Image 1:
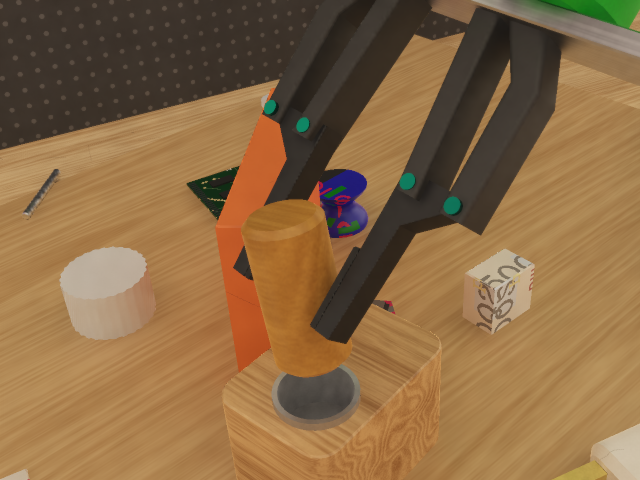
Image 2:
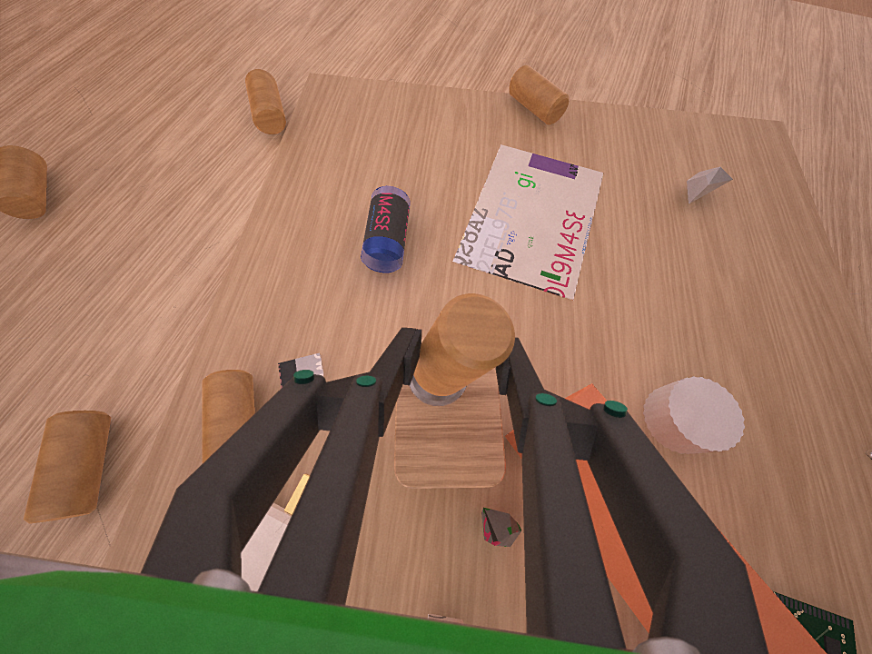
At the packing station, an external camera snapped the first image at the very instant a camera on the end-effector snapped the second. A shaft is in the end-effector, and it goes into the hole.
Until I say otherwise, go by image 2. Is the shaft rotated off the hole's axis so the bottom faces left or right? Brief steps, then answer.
Bottom at [439, 368]
30 mm back along its center line: [461, 346]
If it were straight, that would be at [443, 342]
The difference has a component of 18.5 px right
At about 3.03 px/mm, that's 18.5 / 3.03 = 6.1 mm
Its top leans asin(6.1 / 30) = 12° that way, so its bottom points left
Answer: left

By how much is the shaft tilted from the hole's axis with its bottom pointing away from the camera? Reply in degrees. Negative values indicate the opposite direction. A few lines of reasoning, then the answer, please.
Bottom at [439, 368]
30 mm back along its center line: [461, 346]
If it were straight, that would be at [443, 342]
The difference has a component of 0.3 px towards the camera
At about 2.84 px/mm, that's 0.3 / 2.84 = 0.1 mm
Its top leans asin(0.1 / 30) = 0° that way
Answer: 0

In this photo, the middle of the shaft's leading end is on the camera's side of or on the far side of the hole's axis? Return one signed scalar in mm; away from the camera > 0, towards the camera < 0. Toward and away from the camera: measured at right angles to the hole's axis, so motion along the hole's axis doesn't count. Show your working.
Image 2: bottom at [439, 368], hole at [438, 374]
Image 1: bottom at [314, 357], hole at [315, 390]
Let g be the gap along the axis, d the offset away from image 2's camera, and s the offset to the right in image 2
s ≈ 0.4 mm
In image 2 it looks 2.5 mm out along the axis: 0.26 g + 0.96 d = 2.5
In image 1 it looks 9.6 mm out along the axis: 0.7 g - 0.43 d + 0.57 s = 9.6
Solving: g = 12.9 mm, d = -0.9 mm
Answer: -0.9
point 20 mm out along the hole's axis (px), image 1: [311, 341]
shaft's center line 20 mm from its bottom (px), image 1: [301, 300]
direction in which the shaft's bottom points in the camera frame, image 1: [0.19, 0.88, 0.43]
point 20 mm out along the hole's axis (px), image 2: [439, 360]
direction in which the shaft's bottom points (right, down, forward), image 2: [-0.22, 0.35, 0.91]
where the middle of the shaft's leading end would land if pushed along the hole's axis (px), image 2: [438, 376]
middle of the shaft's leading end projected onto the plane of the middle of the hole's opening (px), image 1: [317, 388]

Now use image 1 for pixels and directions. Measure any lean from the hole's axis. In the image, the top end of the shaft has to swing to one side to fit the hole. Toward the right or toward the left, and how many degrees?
Toward the right, 7°

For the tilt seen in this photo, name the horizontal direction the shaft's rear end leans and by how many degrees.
Left, 7°
